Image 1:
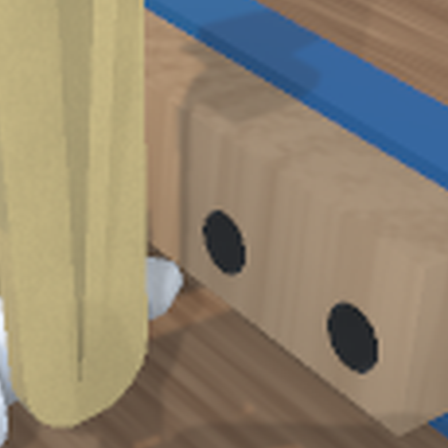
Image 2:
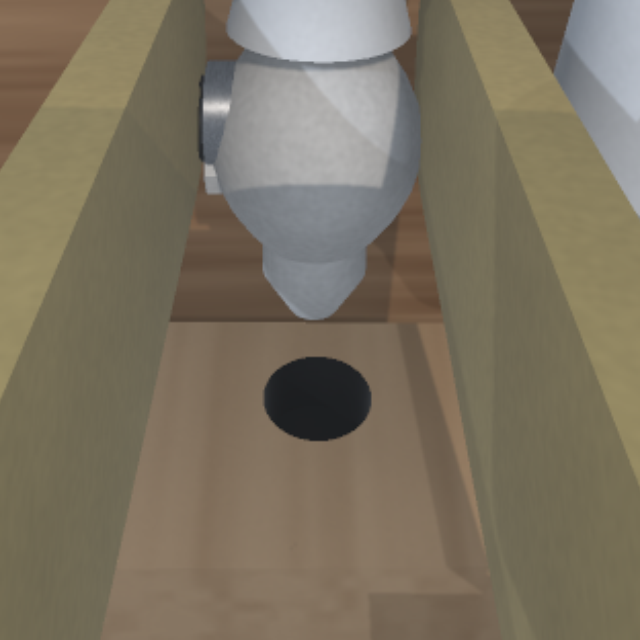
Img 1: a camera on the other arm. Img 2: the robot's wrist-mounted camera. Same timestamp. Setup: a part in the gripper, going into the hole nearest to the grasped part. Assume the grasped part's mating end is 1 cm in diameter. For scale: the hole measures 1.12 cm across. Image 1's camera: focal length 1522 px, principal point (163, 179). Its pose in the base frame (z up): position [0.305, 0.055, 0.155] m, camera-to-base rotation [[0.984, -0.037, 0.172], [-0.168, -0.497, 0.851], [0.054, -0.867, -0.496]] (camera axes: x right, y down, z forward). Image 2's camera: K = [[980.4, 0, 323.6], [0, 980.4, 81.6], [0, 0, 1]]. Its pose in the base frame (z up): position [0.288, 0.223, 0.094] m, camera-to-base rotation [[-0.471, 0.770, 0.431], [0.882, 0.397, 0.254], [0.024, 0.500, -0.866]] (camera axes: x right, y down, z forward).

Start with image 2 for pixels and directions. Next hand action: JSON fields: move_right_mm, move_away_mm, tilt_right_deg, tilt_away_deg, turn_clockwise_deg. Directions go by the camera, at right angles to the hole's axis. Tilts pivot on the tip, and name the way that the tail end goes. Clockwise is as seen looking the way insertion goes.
{"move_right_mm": 0.7, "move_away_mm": -2.1, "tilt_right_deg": 0, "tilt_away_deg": -6, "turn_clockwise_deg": 0}
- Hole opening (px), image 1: (224, 243)
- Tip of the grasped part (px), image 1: (173, 274)
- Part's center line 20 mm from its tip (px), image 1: (69, 323)
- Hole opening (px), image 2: (317, 396)
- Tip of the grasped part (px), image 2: (313, 304)
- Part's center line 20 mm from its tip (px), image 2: (316, 123)
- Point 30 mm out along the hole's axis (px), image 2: (325, 154)
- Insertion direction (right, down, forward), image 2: [-0.03, 0.87, 0.50]
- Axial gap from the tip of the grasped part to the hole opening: 10.6 mm
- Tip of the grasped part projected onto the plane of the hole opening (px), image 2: (311, 381)
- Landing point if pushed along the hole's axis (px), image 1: (225, 255)
